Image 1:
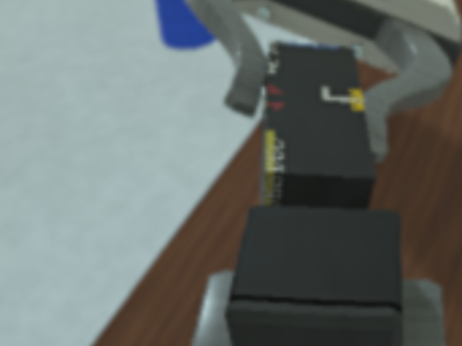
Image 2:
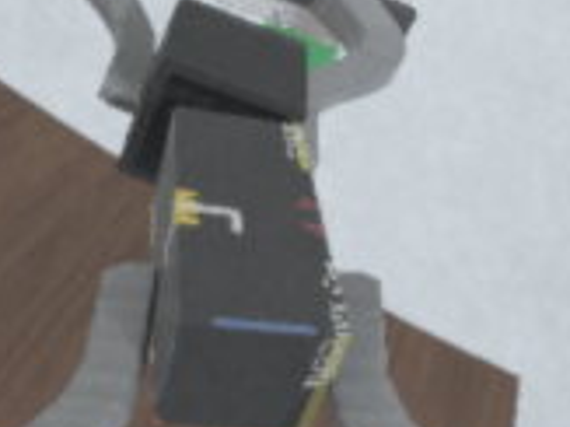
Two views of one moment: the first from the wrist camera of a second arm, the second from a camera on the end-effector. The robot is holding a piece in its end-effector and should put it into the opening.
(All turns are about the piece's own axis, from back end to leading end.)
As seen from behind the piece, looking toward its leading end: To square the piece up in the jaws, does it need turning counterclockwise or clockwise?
counterclockwise
